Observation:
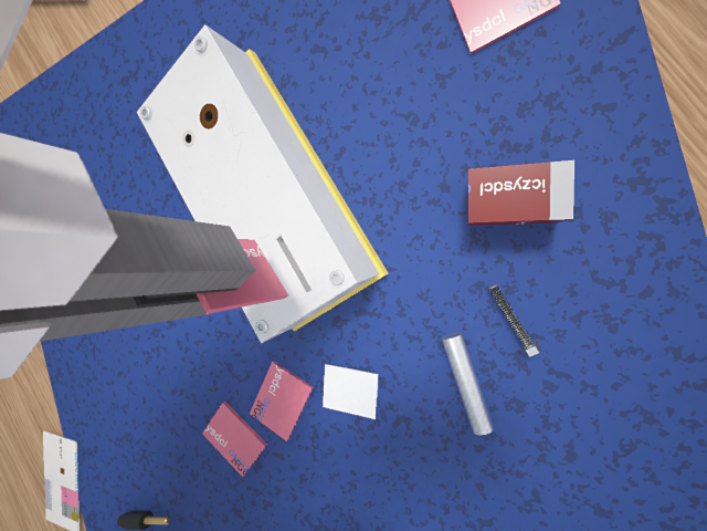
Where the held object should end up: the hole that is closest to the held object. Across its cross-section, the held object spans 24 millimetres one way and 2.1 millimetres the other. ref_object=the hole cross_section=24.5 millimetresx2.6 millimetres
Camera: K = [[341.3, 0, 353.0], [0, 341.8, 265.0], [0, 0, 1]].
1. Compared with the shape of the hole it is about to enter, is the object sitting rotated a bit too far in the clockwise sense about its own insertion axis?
No
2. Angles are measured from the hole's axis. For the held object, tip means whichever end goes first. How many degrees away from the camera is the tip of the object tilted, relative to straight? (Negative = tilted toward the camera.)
-4°
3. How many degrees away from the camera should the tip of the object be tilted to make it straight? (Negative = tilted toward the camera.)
4°
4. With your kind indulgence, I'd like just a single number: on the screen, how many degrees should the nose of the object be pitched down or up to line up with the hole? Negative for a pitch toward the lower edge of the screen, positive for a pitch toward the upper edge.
+4°
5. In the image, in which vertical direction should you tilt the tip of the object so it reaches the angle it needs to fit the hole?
Up
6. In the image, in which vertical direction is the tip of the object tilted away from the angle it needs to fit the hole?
Down
